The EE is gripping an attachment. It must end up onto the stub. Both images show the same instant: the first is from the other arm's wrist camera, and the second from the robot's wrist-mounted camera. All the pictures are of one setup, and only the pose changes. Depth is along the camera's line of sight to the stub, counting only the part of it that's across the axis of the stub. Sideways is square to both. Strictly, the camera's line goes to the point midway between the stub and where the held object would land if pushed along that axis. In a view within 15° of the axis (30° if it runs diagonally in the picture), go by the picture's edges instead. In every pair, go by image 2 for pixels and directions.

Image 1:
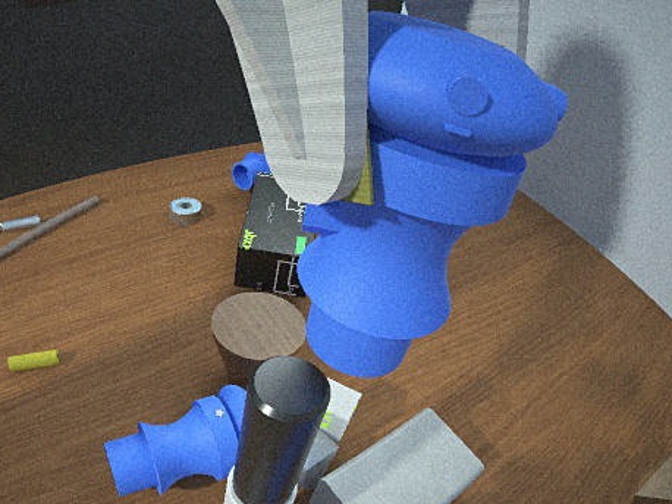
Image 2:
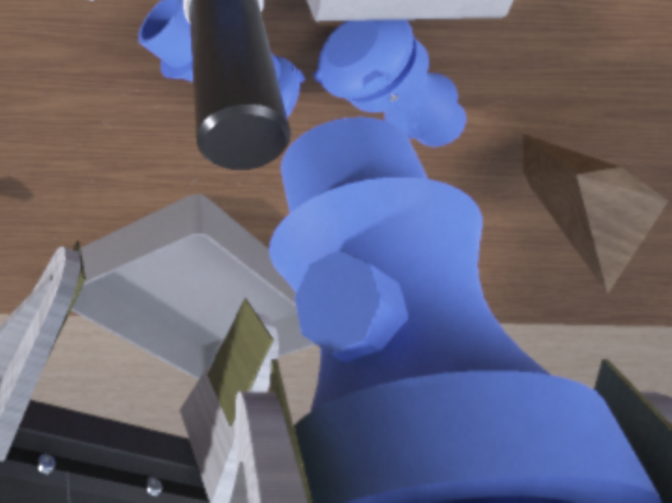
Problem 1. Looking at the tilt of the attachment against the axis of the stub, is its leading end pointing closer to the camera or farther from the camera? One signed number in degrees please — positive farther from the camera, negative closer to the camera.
0

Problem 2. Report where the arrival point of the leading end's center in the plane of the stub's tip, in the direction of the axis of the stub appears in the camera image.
[338, 141]

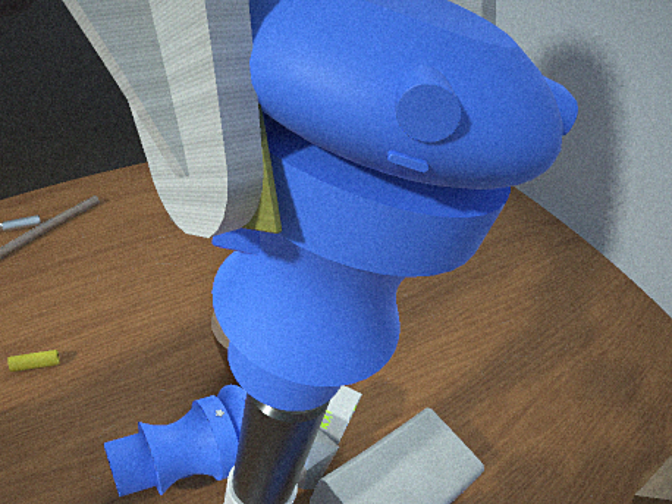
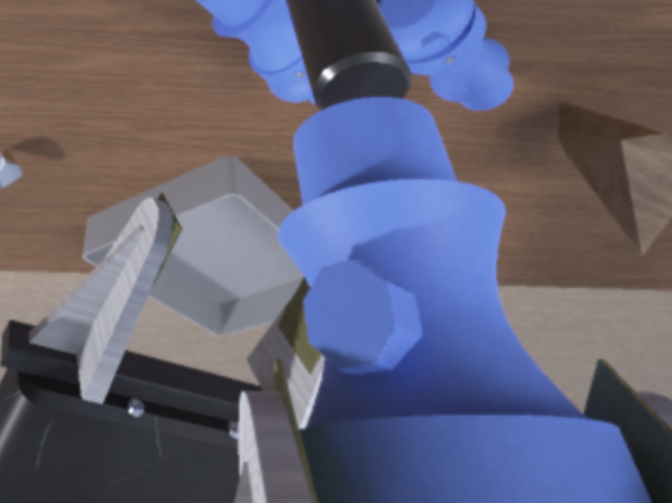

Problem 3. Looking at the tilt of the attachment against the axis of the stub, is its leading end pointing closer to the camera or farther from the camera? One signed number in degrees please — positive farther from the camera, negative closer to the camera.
-7

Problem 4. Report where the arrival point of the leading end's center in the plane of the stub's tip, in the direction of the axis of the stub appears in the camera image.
[346, 93]

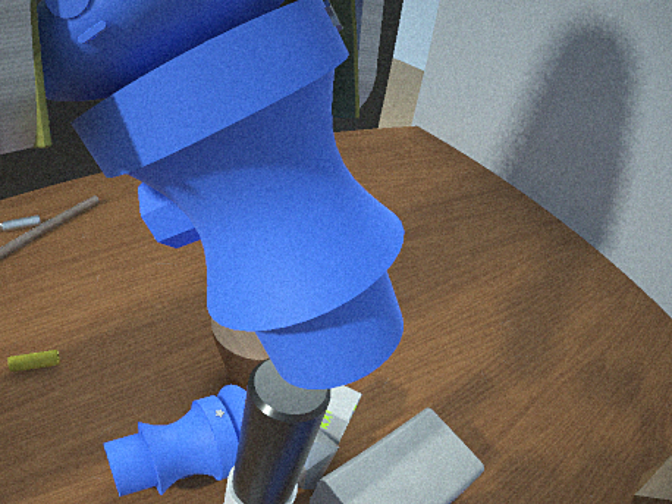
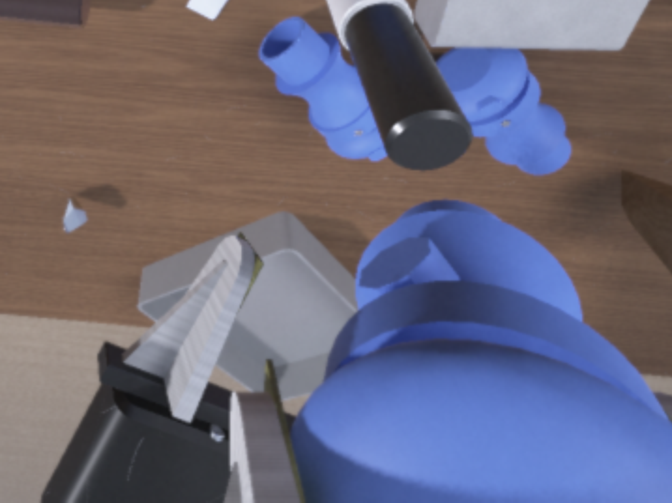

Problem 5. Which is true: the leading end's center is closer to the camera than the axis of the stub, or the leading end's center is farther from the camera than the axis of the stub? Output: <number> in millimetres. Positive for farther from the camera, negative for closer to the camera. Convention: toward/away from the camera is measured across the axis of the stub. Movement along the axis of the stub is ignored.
8.4

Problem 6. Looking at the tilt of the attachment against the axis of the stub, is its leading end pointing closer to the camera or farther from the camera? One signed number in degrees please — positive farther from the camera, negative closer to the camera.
32

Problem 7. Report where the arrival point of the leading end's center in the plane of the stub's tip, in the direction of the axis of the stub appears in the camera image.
[417, 172]

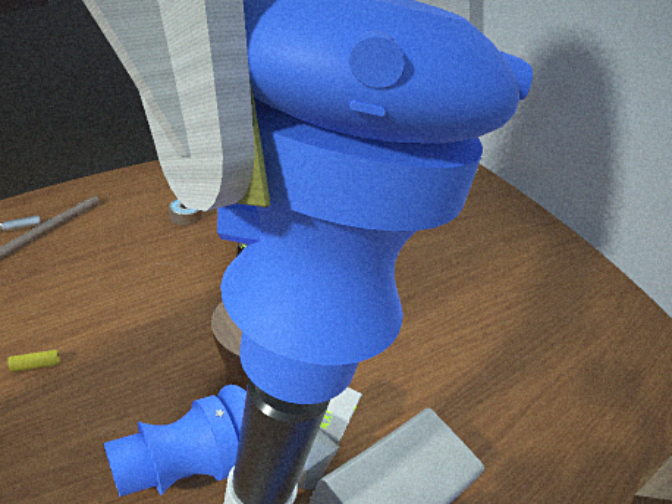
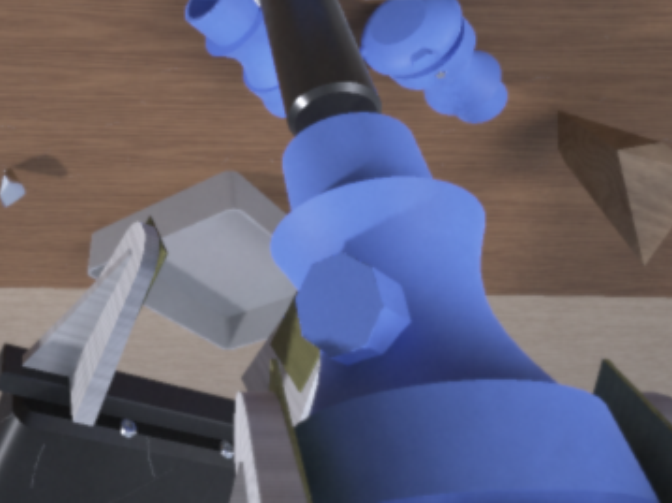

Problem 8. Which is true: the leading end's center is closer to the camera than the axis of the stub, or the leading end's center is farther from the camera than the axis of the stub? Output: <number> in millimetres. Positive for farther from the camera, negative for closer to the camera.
0.0

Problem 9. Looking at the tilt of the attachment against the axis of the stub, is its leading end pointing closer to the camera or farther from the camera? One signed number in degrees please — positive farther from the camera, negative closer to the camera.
0

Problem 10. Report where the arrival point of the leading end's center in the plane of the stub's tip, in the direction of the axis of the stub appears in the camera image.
[335, 120]

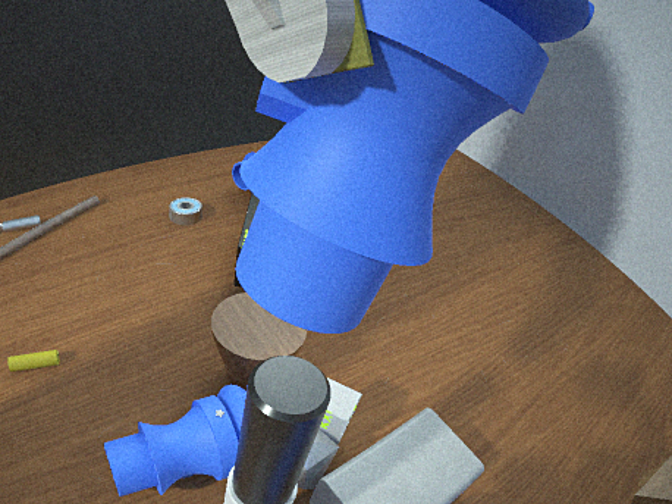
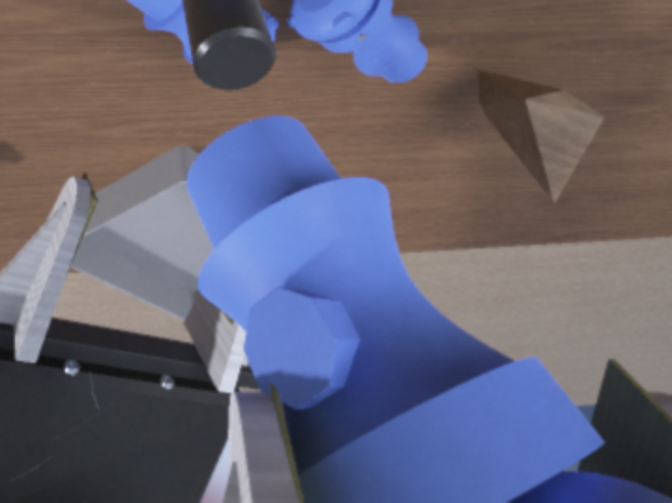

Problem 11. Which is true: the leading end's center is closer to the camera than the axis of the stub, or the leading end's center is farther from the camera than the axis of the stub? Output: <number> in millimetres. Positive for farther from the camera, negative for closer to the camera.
-1.9

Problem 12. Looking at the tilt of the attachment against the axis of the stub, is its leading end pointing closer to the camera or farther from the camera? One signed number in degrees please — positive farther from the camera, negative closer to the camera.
-5

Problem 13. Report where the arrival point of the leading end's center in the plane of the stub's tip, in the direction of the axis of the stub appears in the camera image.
[223, 61]
